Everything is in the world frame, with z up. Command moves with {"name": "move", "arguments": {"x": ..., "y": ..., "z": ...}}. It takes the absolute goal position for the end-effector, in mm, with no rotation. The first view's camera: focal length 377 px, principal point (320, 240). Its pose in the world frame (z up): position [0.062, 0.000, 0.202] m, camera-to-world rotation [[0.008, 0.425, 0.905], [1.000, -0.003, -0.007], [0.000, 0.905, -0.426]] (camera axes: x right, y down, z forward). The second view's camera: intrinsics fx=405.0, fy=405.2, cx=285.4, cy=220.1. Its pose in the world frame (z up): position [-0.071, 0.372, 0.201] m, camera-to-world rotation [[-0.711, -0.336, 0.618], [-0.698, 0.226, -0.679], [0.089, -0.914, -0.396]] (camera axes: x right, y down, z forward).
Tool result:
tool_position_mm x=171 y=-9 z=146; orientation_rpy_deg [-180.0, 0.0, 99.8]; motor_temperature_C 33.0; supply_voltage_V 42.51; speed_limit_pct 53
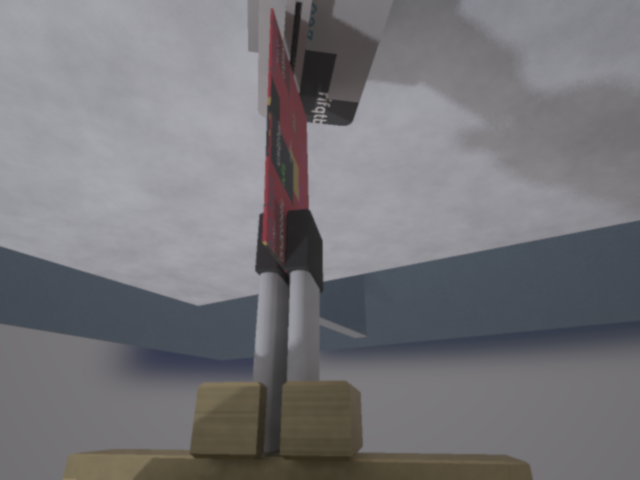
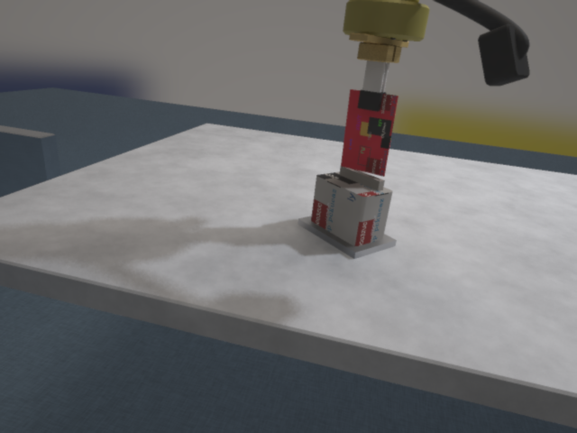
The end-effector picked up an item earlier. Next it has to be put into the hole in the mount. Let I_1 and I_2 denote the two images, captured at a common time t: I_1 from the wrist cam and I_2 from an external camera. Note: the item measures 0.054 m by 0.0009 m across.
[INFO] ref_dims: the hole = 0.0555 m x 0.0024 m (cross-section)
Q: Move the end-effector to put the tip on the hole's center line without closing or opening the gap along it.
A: {"name": "move", "arguments": {"x": 171, "y": -9, "z": 146}}

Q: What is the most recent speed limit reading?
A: 53%
